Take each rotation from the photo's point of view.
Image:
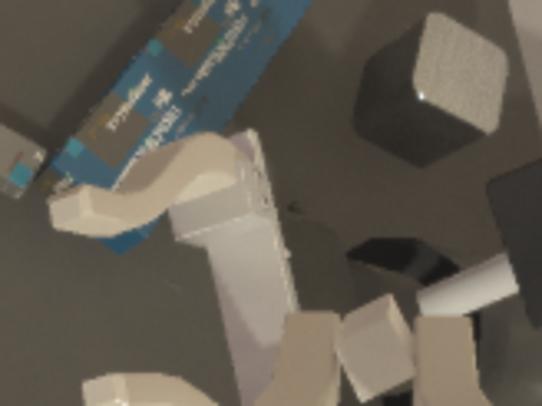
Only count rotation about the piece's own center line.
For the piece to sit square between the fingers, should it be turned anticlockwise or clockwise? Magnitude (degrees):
Clockwise, 28.1°
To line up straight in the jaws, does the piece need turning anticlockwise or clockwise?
Clockwise
